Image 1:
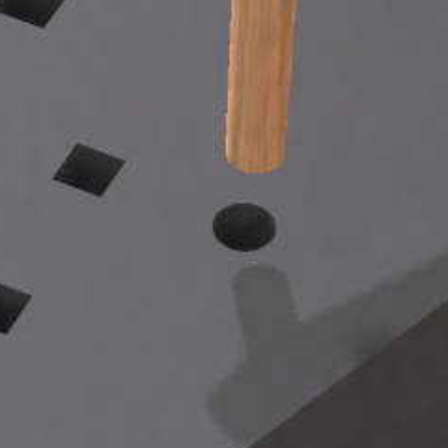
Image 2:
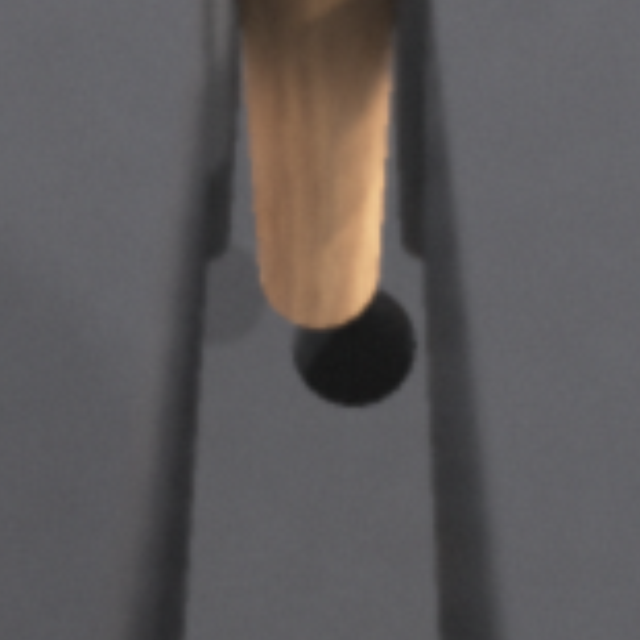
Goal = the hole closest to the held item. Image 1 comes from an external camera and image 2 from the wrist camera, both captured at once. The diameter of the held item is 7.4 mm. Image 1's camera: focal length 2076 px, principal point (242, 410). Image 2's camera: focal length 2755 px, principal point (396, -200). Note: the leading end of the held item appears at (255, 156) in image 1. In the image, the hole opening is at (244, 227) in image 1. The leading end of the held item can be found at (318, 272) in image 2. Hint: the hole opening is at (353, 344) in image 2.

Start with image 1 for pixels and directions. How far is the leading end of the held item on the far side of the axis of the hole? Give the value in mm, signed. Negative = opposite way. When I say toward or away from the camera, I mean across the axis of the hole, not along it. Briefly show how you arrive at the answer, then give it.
Image 1: tip at (255, 156), hole at (244, 227)
Image 2: tip at (318, 272), hole at (353, 344)
Let g be the gap along the axis, d the offset away from image 1's camera, and s the offset to the right in image 1
s ≈ 0.9 mm
In image 1 it looks 9.0 mm out along the axis: 0.66 g + 0.75 d = 9.0
In image 2 it looks -2.4 mm across the axis (right is positive): 0.84 d - 0.54 s = -2.4
Solving: g = 16.2 mm, d = -2.3 mm
Answer: -2.3

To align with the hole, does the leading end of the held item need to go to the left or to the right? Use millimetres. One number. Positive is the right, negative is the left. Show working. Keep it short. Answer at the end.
Tip at (255, 156), hole at (244, 227)
Gap along the axis ≈ 16.1 mm
Pushed straight in, it lands at (250, 240)
Its miss has a component of 6.6 px to the right
Scale that way ≈ 7.54 px/mm
Offset = 6.6 / 7.54 = 0.9 mm
Answer: -0.9
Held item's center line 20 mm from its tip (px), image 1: (261, 39)
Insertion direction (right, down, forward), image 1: [-0.03, 0.59, 0.81]
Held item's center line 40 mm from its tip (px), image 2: (317, 56)
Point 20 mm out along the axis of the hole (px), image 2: (356, 264)
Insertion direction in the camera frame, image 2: [-0.02, 0.42, 0.91]
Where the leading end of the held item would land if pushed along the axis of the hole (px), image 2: (319, 336)
